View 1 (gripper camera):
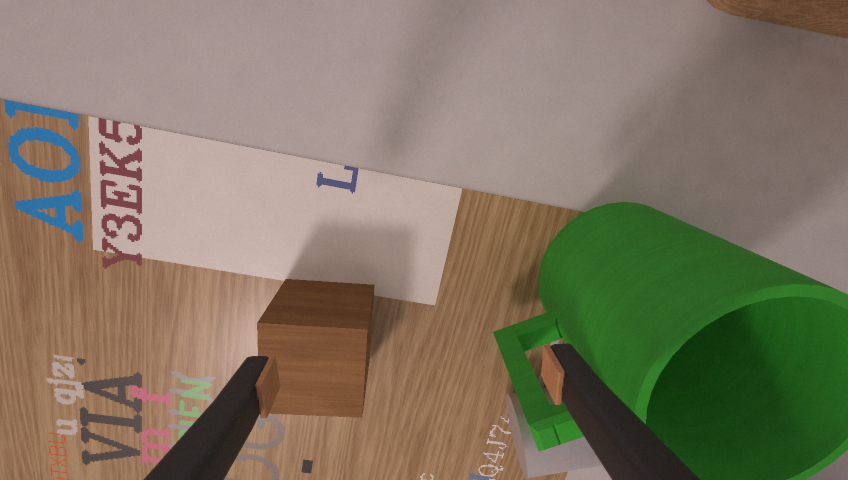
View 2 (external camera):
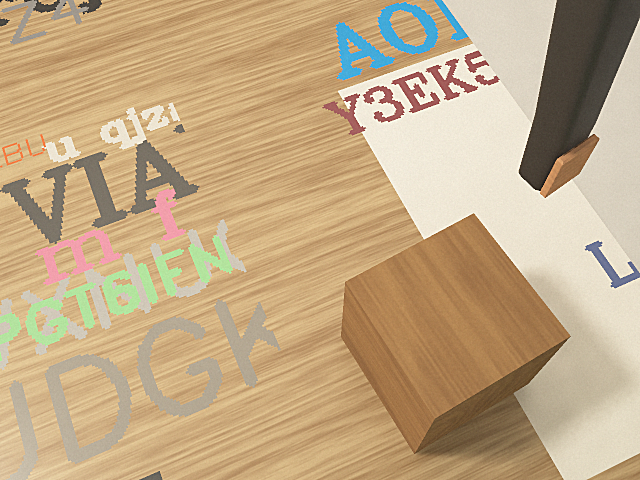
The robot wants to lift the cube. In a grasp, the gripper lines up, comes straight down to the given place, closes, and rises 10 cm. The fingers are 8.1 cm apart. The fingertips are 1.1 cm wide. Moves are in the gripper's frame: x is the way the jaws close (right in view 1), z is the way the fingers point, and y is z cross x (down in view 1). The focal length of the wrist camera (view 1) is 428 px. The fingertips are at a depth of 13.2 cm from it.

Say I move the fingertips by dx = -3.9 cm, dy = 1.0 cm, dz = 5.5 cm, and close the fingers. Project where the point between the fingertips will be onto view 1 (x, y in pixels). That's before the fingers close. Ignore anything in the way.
(320, 313)

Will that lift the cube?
Yes.

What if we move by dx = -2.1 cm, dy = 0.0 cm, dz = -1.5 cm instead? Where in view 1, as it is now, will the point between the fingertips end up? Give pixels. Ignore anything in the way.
(334, 401)

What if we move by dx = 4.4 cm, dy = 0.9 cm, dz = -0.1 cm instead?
(550, 385)

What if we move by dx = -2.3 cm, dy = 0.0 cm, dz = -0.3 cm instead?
(333, 374)

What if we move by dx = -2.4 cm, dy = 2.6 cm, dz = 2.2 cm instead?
(349, 391)

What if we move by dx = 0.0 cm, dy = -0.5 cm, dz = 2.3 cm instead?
(409, 313)

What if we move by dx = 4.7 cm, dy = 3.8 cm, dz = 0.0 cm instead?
(552, 455)

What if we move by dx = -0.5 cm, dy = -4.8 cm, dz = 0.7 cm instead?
(388, 208)
